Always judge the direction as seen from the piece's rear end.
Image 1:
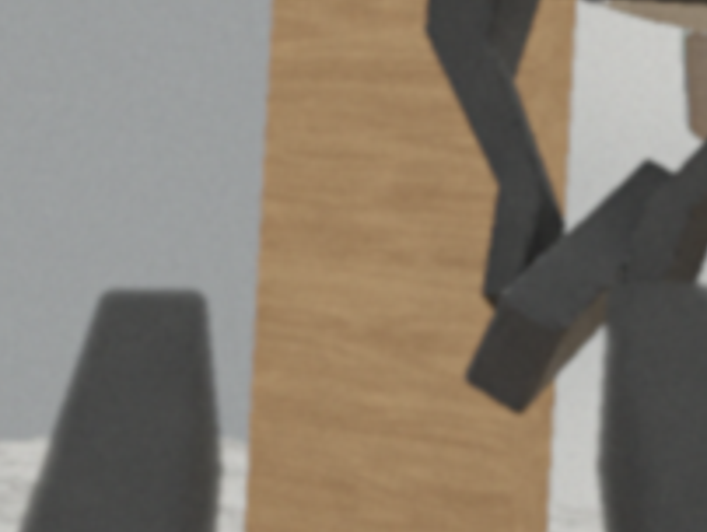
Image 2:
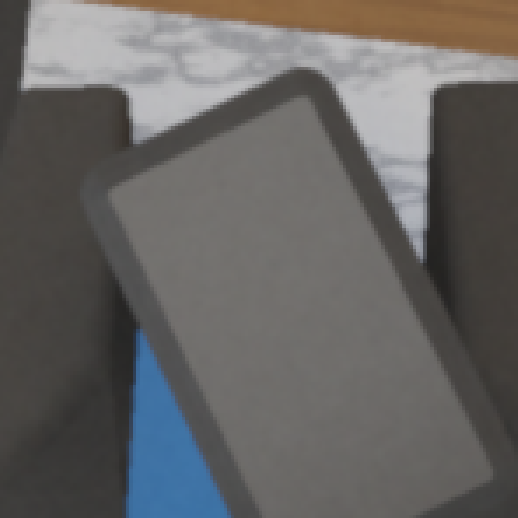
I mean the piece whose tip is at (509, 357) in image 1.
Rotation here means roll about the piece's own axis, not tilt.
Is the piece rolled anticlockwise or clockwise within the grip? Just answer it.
Anticlockwise
